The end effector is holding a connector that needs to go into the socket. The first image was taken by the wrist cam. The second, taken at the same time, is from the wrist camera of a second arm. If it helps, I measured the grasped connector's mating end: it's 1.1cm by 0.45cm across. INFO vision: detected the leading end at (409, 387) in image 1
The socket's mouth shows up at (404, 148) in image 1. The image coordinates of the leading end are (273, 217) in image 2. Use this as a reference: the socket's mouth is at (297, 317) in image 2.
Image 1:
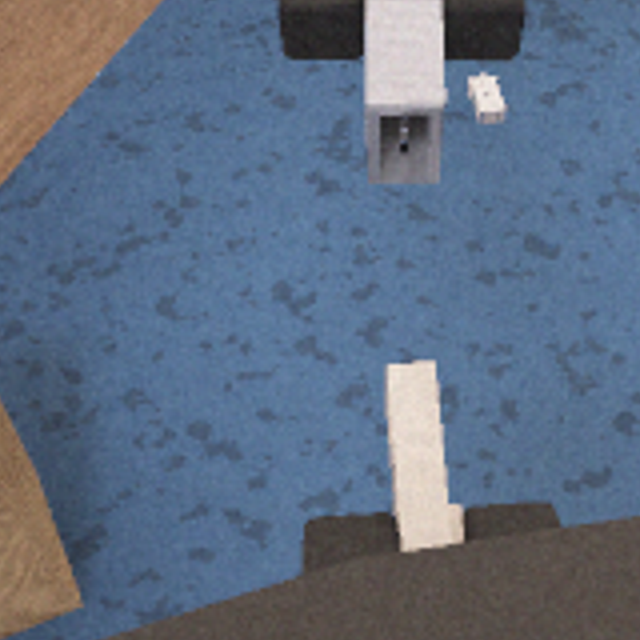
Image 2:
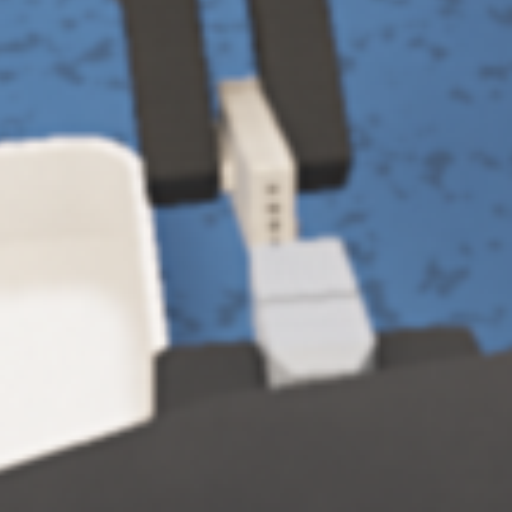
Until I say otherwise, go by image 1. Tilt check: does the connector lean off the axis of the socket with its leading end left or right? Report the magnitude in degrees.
left, 3.5°
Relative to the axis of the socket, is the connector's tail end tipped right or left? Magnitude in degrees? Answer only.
right, 3.5°
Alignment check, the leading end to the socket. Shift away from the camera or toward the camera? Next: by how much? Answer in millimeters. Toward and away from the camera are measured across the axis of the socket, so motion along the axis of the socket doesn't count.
0 mm
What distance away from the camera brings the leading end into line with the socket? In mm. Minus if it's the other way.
0
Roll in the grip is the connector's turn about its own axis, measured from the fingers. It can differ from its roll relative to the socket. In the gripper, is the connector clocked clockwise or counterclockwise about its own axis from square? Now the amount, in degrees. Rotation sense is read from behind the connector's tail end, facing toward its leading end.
0.0°
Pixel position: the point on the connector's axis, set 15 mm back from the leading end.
(422, 532)
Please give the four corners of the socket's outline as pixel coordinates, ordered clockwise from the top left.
(380, 115), (430, 114), (427, 178), (380, 179)
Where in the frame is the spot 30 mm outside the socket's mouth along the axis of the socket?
(410, 421)
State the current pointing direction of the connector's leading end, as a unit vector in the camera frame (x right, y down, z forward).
[-0.07, -0.95, 0.31]
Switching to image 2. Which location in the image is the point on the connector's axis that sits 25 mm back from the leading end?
(244, 140)
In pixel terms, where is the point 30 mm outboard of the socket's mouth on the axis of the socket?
(271, 208)
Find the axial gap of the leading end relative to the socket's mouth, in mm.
27 mm
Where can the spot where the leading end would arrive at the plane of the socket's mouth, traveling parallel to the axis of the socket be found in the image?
(297, 315)
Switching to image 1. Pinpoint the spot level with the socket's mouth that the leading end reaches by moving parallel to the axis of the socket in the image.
(404, 147)
